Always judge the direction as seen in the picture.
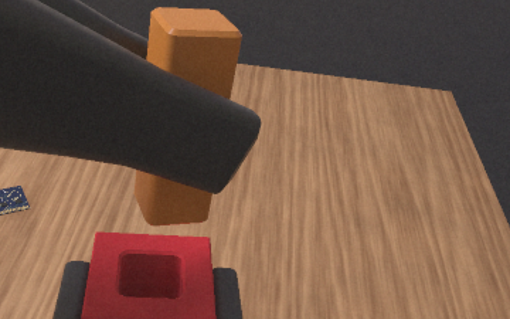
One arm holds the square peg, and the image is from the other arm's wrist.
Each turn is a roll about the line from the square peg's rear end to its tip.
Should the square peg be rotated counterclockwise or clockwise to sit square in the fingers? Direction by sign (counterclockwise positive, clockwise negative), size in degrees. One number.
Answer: 7
